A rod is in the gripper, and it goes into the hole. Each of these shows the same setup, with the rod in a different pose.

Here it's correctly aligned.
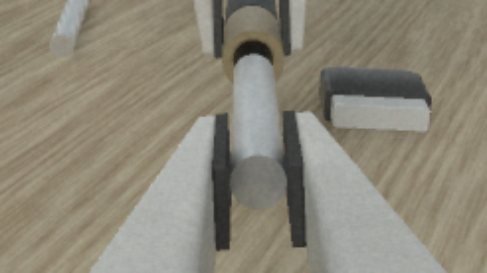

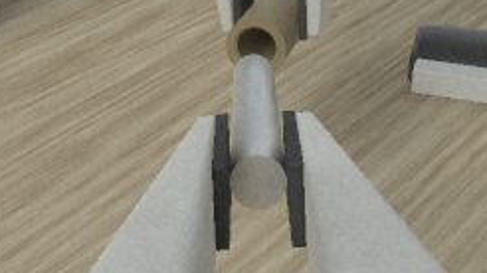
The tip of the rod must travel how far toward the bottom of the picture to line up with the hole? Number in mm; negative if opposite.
-1.0
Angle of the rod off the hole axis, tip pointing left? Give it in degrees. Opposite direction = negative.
16
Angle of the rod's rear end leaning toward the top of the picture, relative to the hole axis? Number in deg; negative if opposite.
7
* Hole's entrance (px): x=255, y=48
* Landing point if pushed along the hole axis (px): x=268, y=53
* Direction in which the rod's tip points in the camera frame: [0.00, -0.14, 0.99]

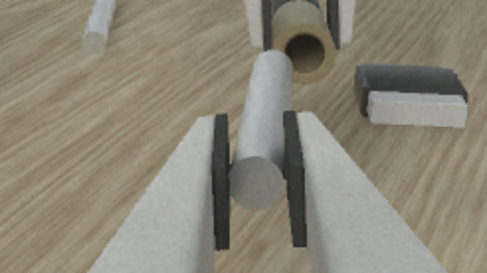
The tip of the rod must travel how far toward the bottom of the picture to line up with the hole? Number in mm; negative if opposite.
-0.4
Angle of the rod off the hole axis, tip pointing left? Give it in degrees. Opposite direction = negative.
-4
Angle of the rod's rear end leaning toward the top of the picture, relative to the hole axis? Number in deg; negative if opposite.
-1
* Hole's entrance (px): x=304, y=54
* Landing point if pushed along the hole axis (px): x=271, y=56
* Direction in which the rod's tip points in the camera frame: [0.07, -0.16, 0.98]

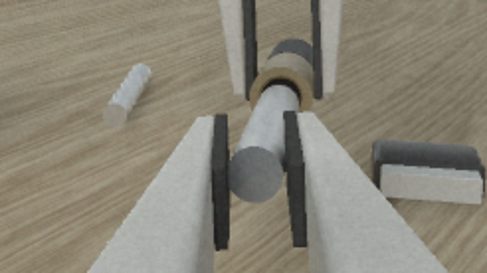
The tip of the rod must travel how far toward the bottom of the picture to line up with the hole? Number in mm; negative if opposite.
-0.2
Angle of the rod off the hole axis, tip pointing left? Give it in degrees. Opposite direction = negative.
0
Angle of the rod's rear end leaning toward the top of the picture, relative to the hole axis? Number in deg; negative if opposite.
0
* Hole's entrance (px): x=280, y=98
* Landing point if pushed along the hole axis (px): x=280, y=99
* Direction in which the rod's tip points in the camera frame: [0.09, -0.02, 1.00]

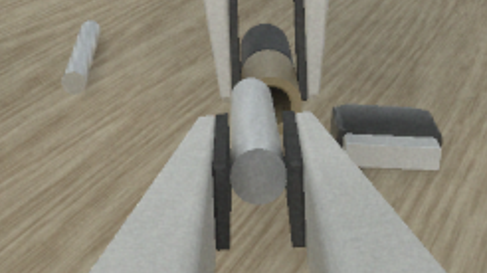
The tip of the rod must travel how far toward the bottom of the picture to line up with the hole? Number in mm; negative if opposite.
5.1
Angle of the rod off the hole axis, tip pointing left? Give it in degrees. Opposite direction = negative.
0
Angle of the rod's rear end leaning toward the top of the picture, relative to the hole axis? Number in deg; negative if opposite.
4
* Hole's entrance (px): x=271, y=106
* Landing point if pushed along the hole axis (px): x=250, y=82
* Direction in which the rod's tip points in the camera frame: [-0.01, -0.05, 1.00]

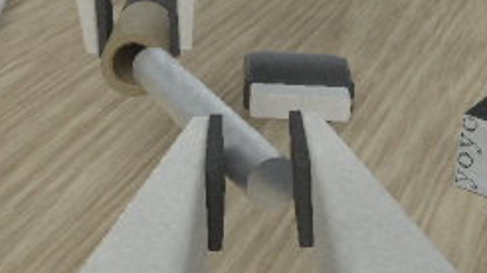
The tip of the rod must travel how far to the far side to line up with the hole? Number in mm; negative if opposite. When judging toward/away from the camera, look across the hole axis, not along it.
1.2
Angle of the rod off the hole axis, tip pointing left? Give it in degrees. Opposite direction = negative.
20
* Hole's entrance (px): x=133, y=65
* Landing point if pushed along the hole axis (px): x=152, y=64
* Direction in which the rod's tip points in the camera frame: [-0.37, -0.18, 0.91]

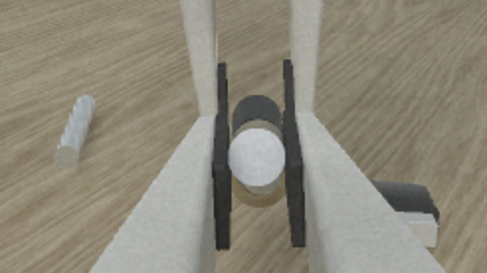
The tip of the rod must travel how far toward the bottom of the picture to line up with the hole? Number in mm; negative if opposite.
3.5
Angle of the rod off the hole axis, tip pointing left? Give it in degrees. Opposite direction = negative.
-1
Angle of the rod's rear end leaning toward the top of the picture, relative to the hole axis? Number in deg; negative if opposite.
17
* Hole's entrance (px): x=259, y=176
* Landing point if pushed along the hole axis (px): x=260, y=159
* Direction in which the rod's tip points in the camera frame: [0.03, 0.25, 0.97]

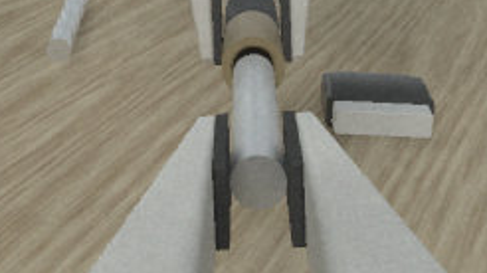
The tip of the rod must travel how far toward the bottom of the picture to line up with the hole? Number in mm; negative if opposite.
0.0
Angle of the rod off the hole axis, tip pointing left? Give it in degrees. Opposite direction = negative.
0
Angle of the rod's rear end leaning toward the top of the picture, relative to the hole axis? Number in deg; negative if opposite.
0
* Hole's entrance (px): x=253, y=67
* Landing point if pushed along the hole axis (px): x=253, y=67
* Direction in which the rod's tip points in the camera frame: [0.00, -0.14, 0.99]
